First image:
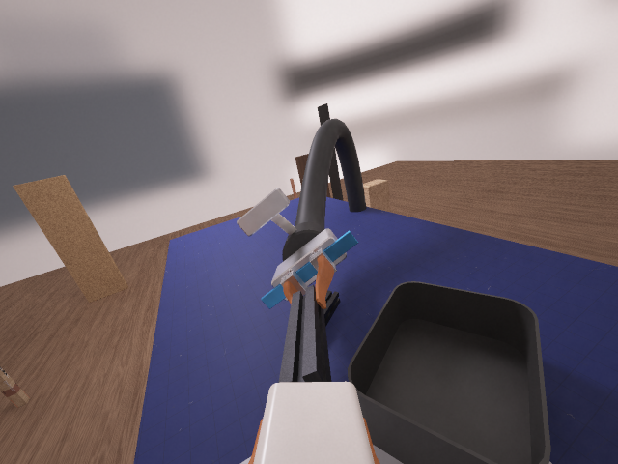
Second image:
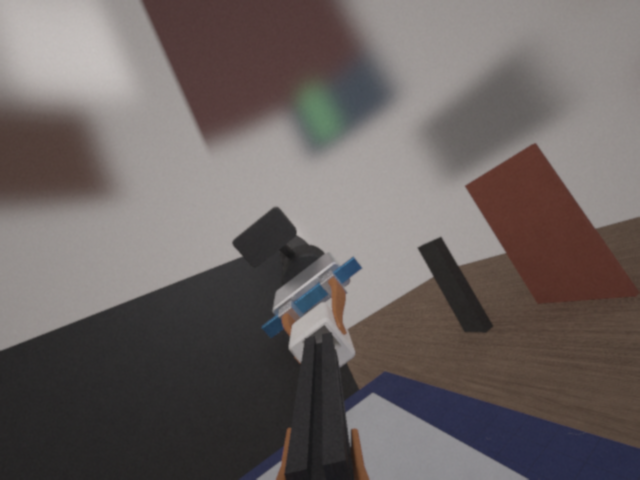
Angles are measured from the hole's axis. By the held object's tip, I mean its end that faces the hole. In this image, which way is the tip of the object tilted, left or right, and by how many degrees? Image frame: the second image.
Right, 2.2 degrees
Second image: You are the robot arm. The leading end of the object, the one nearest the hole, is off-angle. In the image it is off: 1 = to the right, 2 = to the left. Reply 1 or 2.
1
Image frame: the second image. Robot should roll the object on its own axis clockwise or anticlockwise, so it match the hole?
anticlockwise
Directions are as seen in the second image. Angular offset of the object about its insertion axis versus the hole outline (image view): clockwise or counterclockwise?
clockwise
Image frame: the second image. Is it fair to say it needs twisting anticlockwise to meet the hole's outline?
Yes
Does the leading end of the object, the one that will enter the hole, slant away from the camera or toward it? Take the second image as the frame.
away
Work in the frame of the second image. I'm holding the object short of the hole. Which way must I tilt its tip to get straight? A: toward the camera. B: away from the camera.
A
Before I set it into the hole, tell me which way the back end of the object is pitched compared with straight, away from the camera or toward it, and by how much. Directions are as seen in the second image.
Toward the camera by 3.1°
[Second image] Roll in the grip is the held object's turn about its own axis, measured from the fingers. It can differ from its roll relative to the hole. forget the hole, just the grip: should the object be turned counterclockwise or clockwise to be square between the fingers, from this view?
clockwise
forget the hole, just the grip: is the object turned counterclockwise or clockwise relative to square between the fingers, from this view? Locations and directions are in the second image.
counterclockwise
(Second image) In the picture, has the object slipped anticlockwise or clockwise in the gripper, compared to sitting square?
anticlockwise
